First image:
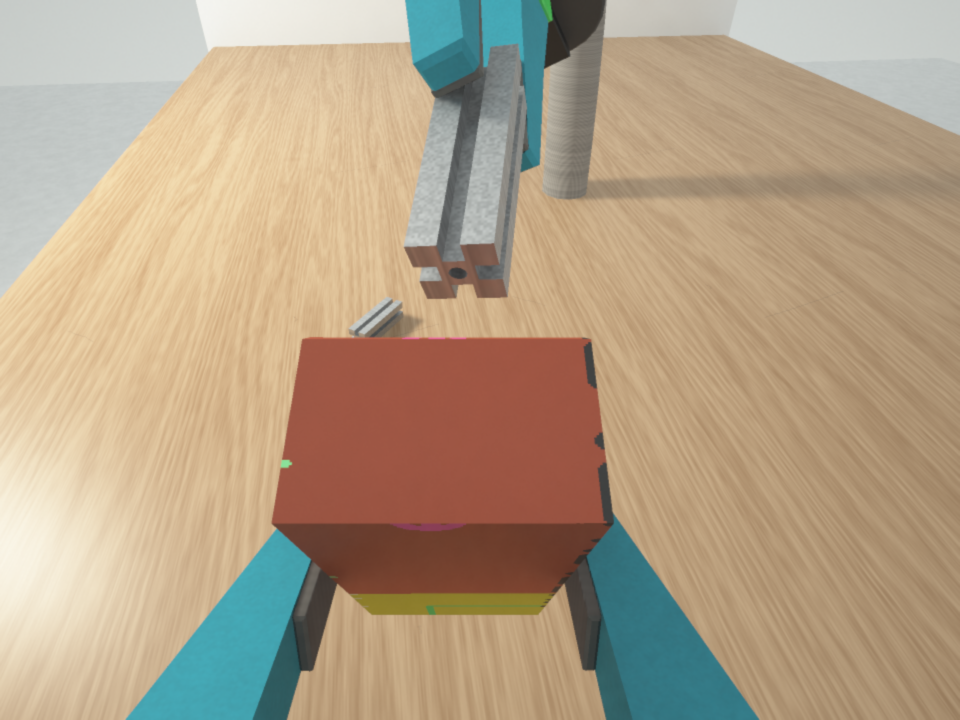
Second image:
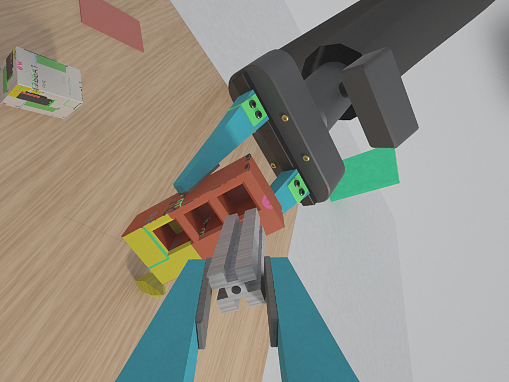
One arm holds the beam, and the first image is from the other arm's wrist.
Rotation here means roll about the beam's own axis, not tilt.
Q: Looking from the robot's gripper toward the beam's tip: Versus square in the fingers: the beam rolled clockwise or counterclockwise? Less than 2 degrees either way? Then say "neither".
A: Counterclockwise
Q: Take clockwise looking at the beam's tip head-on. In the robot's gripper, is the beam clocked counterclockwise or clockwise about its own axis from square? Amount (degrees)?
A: Clockwise, 17 degrees
